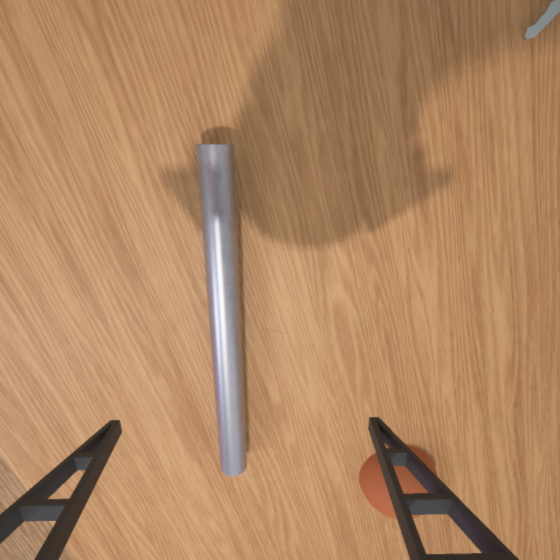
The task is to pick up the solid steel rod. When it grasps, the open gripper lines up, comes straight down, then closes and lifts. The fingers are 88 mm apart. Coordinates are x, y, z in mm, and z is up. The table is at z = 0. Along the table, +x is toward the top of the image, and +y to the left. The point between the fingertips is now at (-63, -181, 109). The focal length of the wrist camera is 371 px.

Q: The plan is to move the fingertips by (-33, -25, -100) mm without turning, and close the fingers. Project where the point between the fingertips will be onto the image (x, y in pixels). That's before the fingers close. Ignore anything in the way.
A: (297, 351)

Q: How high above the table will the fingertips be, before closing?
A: 10 mm

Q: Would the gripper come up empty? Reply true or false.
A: true

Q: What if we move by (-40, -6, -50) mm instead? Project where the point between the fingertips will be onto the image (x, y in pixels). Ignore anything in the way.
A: (267, 415)

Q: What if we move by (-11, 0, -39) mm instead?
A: (252, 382)
